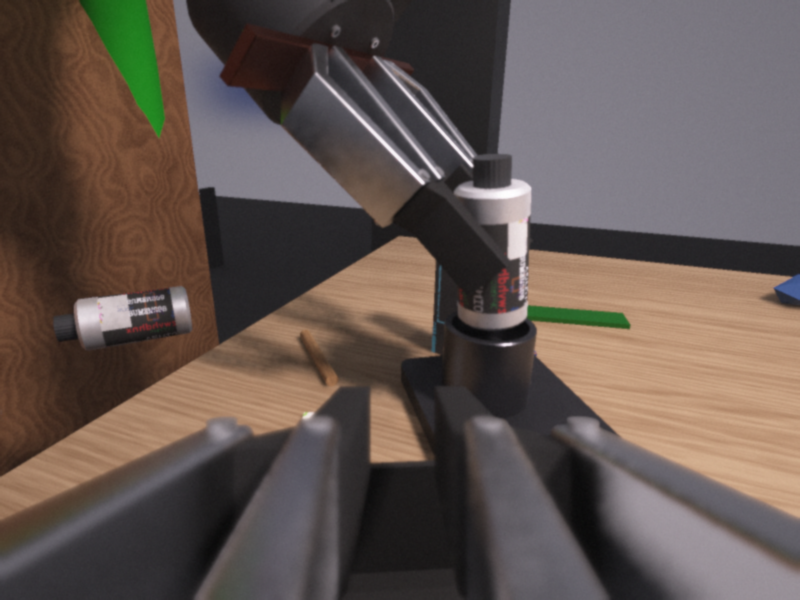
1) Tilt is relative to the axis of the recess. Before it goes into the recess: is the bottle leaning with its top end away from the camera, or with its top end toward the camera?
toward
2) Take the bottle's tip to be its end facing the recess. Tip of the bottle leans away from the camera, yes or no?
Yes
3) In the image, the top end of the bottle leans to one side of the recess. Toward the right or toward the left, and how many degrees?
Toward the left, 5°
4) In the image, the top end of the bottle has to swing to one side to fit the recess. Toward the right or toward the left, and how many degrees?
Toward the right, 5°
